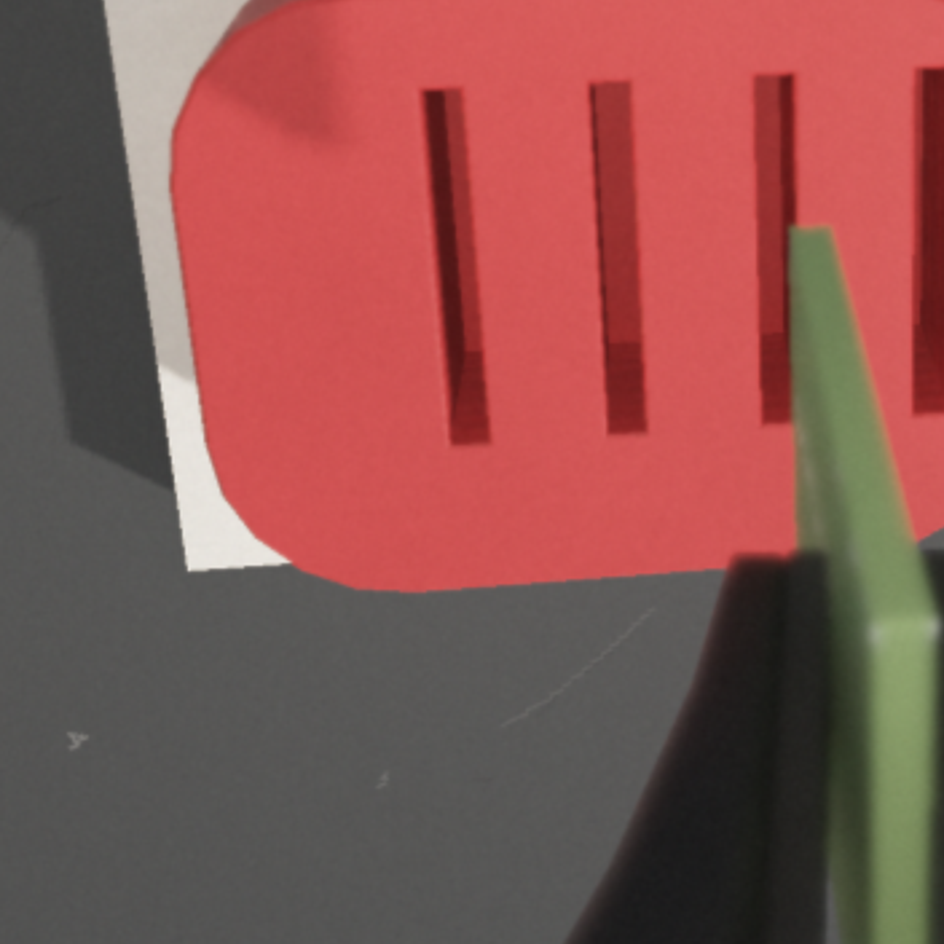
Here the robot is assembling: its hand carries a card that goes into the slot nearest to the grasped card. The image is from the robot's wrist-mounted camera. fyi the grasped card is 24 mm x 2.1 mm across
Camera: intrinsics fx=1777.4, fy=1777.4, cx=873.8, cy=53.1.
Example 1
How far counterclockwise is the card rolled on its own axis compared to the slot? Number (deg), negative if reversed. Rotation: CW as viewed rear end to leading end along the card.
0
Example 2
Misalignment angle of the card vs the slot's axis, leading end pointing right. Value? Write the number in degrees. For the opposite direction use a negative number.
0
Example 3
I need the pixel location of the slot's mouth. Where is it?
(776, 255)
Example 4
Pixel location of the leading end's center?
(812, 435)
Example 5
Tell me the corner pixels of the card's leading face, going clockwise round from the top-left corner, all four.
(789, 225), (831, 223), (834, 627), (796, 630)
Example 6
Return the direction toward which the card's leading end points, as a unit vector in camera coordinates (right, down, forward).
[-0.13, -0.32, 0.94]
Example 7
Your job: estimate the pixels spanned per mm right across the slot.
15.8
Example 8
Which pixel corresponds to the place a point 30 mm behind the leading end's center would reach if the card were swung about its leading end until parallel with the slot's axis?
(893, 868)
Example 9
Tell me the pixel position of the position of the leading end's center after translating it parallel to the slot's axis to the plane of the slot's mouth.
(779, 255)
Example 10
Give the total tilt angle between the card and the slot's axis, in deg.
0 degrees
